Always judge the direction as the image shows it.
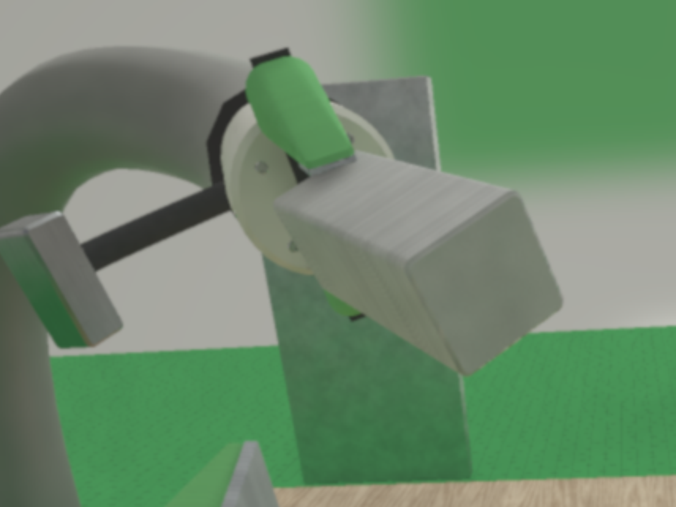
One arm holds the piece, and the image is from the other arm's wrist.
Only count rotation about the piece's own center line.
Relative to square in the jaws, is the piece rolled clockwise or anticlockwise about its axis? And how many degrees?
anticlockwise, 11°

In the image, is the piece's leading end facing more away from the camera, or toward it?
toward

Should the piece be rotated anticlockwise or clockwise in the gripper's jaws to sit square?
clockwise
